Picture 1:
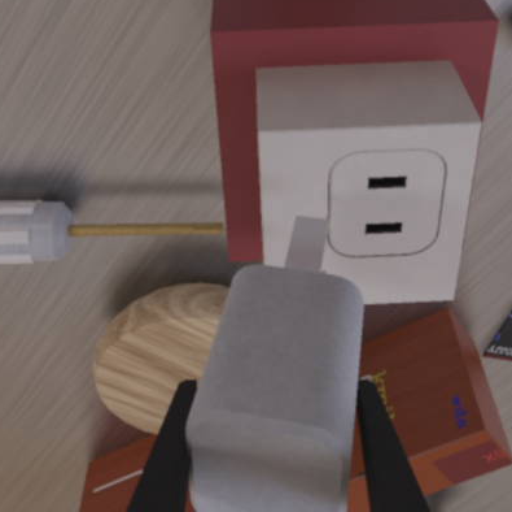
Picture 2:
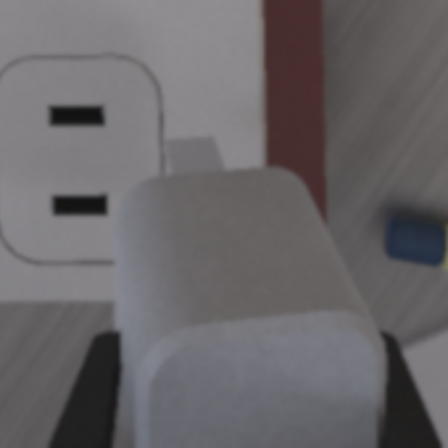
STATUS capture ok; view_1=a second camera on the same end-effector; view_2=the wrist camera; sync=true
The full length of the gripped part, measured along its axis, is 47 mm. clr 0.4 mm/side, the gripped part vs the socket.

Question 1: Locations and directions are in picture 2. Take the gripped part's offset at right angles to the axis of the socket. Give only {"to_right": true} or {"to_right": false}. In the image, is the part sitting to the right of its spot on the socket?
{"to_right": true}
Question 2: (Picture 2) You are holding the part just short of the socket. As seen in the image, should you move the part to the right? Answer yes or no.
No
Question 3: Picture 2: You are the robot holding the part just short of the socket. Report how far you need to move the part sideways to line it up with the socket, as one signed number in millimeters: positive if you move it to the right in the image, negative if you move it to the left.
-15 mm
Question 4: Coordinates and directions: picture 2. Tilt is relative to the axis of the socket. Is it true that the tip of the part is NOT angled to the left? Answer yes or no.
no
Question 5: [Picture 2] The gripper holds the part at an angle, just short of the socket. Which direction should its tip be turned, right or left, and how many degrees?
Right, 13.4 degrees
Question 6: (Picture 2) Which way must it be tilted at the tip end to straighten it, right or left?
right
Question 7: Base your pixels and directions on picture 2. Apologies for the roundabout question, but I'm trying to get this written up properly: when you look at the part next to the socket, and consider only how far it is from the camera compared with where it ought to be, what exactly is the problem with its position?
It's too close to the camera
